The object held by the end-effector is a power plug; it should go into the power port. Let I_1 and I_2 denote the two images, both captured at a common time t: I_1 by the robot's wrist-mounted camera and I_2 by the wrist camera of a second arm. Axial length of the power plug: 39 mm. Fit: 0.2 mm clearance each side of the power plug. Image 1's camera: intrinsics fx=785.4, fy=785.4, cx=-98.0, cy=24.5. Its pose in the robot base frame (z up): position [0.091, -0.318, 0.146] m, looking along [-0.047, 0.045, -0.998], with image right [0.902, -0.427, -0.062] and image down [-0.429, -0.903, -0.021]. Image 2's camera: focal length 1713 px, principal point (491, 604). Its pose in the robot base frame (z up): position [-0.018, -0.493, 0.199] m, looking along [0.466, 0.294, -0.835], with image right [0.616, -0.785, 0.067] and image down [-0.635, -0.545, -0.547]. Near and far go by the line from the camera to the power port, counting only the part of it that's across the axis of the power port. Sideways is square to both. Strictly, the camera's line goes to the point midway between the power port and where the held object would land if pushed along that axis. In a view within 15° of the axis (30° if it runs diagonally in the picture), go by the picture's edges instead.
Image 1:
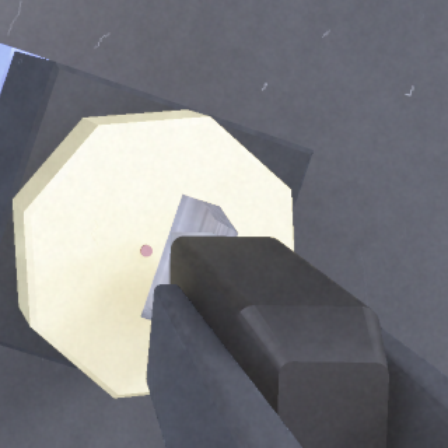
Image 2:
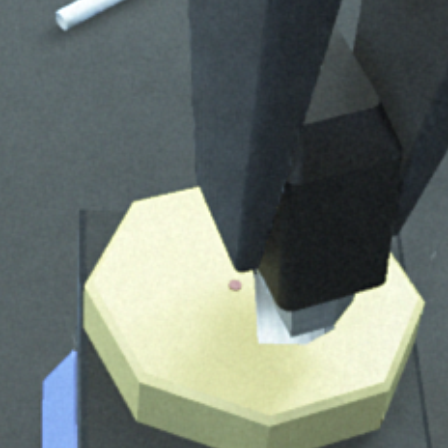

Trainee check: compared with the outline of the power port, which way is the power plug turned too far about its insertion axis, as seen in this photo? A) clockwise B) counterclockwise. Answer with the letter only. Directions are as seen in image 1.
B
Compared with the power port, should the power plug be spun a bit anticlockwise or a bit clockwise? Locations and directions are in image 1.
clockwise
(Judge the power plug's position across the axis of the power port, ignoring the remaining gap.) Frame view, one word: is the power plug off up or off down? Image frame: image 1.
down
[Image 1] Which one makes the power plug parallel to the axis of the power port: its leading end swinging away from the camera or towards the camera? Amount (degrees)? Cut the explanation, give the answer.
towards, 3°
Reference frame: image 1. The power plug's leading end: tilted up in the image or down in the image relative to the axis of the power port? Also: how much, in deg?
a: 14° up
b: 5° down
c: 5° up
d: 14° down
c
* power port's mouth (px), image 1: (192, 265)
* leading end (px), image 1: (203, 297)
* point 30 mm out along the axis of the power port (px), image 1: (295, 342)
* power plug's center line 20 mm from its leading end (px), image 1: (256, 359)
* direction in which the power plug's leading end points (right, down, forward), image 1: [0.03, -0.06, 1.00]
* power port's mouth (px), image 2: (292, 289)
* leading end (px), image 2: (297, 273)
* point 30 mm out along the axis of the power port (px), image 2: (318, 131)
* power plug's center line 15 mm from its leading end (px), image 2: (301, 200)
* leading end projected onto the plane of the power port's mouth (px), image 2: (292, 304)
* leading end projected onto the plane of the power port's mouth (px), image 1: (185, 283)
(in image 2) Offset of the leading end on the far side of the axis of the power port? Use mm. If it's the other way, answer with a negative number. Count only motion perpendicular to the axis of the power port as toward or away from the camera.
-3
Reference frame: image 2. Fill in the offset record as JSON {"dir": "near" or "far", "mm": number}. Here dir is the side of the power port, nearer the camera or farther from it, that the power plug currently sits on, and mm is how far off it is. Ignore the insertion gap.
{"dir": "near", "mm": 3}
